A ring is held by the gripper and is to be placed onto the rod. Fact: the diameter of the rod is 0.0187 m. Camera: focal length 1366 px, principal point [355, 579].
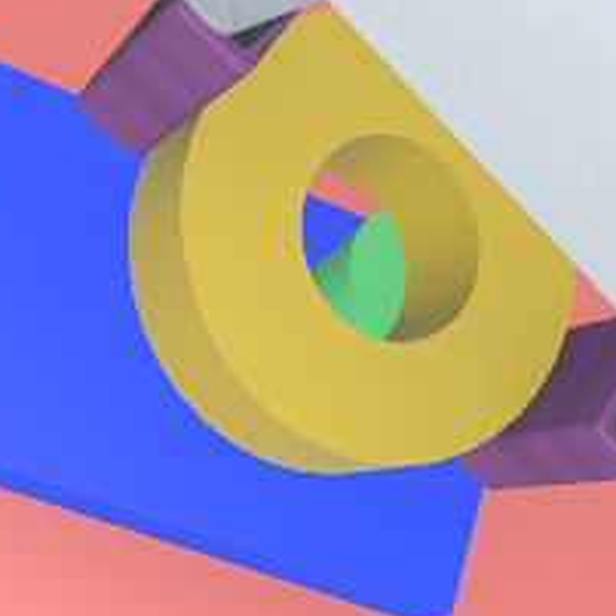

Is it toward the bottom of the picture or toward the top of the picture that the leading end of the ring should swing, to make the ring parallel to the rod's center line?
Down

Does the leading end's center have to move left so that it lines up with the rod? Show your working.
Leading end at [324, 267], rod at [421, 274]
Gap along the axis ≈ 12.5 mm
Pushed straight on, it lands at [289, 300]
Its miss has a component of 132.5 px left
Scale that way ≈ 7.85 px/mm
Offset = 132.5 / 7.85 = 16.9 mm
Answer: No

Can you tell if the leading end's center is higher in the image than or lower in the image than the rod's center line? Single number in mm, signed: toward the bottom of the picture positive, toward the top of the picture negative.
5.1

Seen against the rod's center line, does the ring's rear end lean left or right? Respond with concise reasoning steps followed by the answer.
Leading end at [324, 267]
10 mm back along its center line: [369, 249]
If it were straight, that would be at [357, 237]
The difference has a component of 12.2 px right
At about 9.18 px/mm, that's 12.2 / 9.18 = 1.3 mm
Its rear end leans asin(1.3 / 10) = 7° that way, so its leading end points left
Answer: Right
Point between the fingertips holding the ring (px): [340, 256]
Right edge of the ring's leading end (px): [496, 295]
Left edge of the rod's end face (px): [349, 265]
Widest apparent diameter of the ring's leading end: 422 px
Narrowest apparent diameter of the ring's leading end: 359 px
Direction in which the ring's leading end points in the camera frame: [-0.47, -0.01, 0.88]
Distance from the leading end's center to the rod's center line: 17.6 mm
